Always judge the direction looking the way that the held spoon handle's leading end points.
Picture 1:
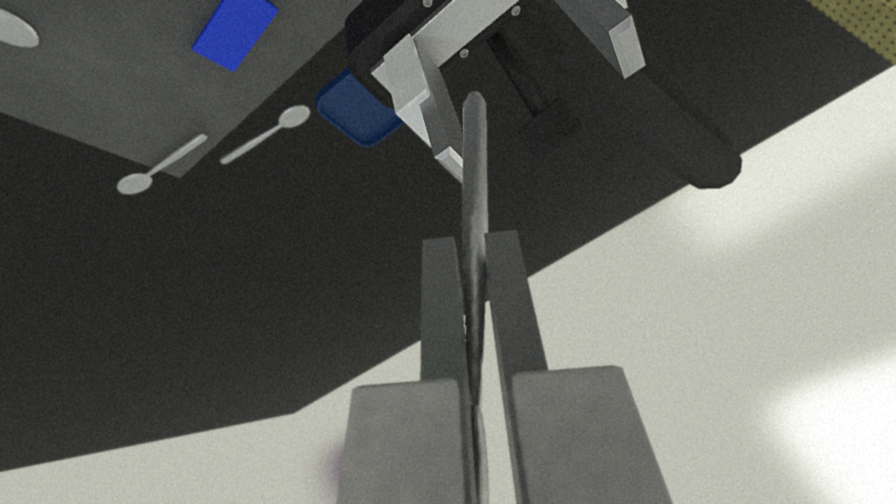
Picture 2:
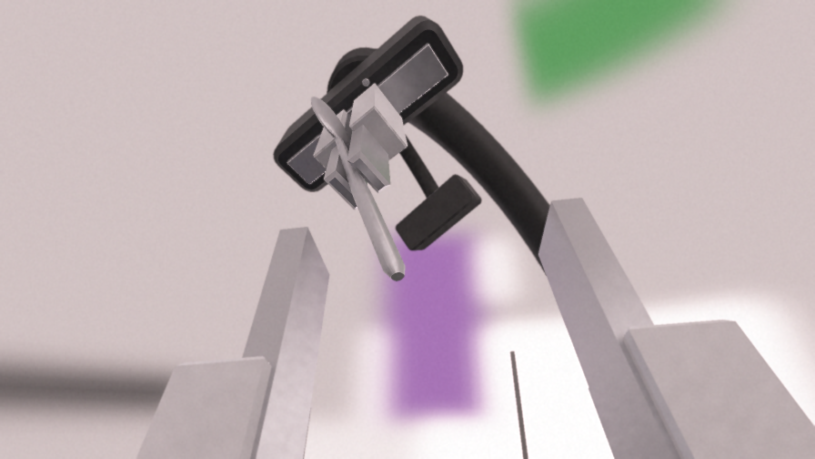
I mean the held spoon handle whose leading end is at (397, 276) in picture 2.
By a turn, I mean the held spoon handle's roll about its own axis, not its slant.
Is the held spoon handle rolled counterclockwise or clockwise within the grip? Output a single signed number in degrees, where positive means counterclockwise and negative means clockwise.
0
